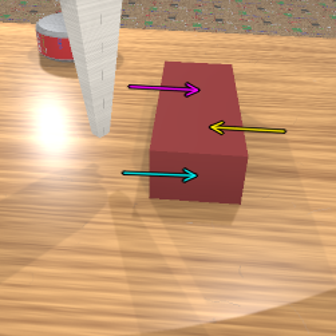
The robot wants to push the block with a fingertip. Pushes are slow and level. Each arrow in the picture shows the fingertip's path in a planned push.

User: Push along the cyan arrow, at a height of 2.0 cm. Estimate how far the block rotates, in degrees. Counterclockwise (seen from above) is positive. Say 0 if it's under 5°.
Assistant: 21
